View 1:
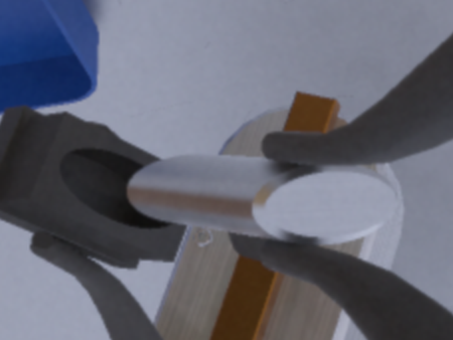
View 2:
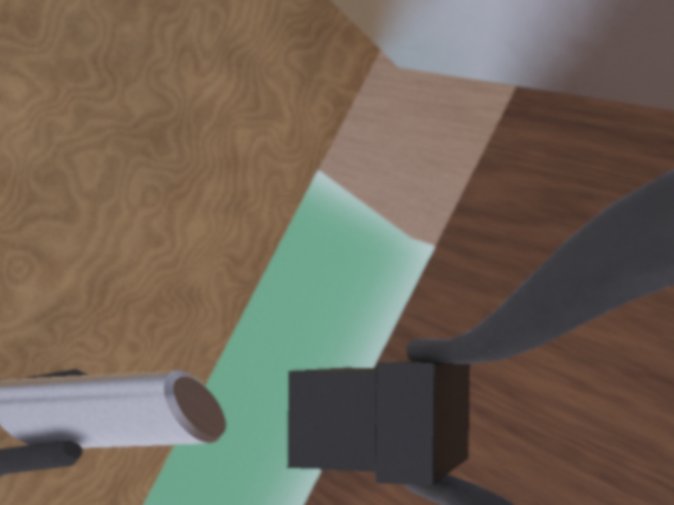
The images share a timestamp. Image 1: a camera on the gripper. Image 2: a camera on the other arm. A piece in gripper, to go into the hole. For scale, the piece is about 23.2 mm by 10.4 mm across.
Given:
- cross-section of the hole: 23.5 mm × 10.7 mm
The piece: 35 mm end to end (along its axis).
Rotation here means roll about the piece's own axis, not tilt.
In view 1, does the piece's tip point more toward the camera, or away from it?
Away
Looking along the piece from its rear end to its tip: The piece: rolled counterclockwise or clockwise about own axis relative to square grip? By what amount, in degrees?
0.0 degrees
